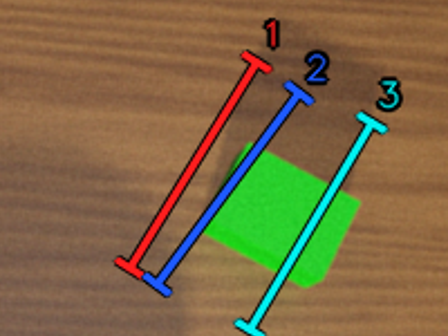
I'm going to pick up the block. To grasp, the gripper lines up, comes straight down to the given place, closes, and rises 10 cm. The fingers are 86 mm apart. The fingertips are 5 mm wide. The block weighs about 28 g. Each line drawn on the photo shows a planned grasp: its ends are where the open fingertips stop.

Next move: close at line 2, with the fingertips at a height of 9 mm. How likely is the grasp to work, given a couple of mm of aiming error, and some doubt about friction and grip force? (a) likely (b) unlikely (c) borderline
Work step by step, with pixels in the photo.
Open fingertips: [157, 284] and [299, 93]
Way in: clear.
The fingers overlap it by 15 mm from their tips.
Width at the pads: 30 mm
Once gripped, the pads press on it head-on.
Weight: about 28 g
Center of mass: [277, 216], 20 mm horizontally from the middle of where it's gripped
The pads can hold that.
Answer: a
